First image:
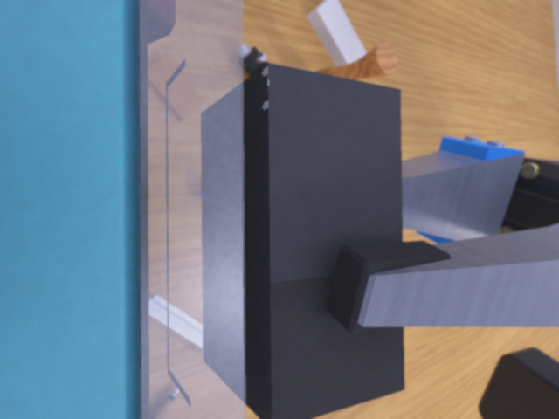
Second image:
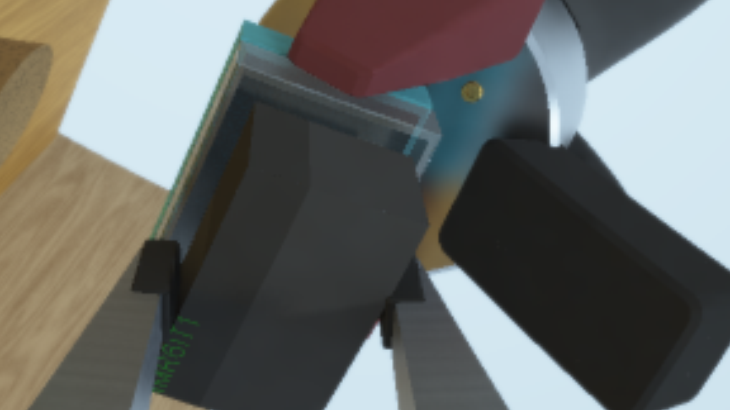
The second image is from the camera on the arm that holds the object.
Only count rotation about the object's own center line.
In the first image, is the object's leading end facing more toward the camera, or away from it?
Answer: Toward
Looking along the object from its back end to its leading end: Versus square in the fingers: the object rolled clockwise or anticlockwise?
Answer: Clockwise
